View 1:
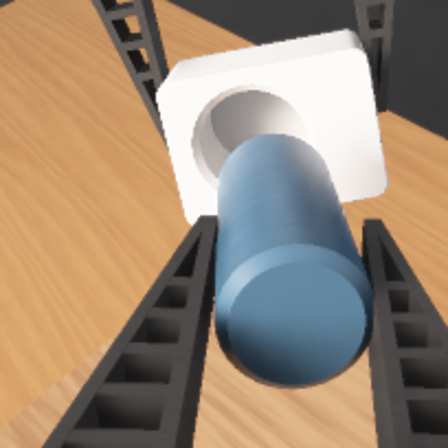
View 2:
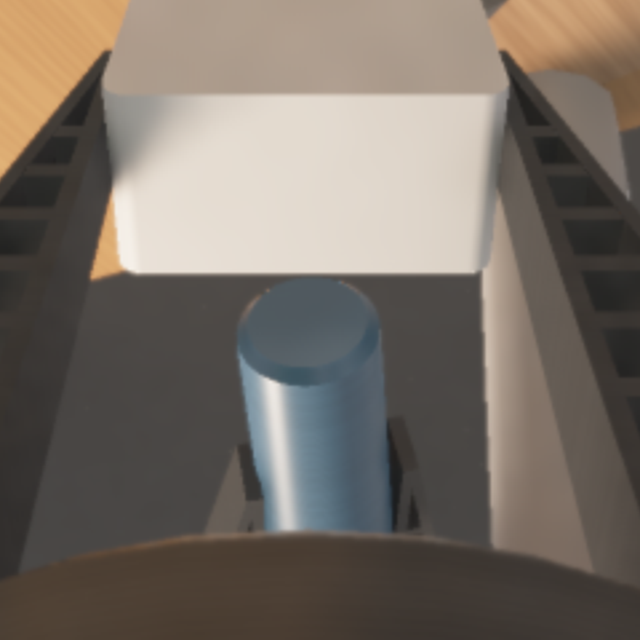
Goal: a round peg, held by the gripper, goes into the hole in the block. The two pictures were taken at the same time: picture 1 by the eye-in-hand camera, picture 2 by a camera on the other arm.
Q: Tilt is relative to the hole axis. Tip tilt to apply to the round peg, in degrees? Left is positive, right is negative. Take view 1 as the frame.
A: -4.6°
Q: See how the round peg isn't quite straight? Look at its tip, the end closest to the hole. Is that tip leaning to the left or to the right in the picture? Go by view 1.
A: Left
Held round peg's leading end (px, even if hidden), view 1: (274, 184)
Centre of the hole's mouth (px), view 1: (253, 145)
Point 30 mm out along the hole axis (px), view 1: (247, 185)
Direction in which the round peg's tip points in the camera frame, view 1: [-0.10, -0.32, 0.94]
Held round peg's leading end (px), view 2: (307, 319)
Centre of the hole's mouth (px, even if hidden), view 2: (271, 189)
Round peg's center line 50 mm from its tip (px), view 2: (327, 514)
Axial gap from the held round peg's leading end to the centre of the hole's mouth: 28 mm
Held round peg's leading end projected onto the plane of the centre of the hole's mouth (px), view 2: (307, 183)
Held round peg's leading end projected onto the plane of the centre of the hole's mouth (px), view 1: (277, 147)
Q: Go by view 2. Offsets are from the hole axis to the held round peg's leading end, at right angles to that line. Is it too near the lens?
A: No
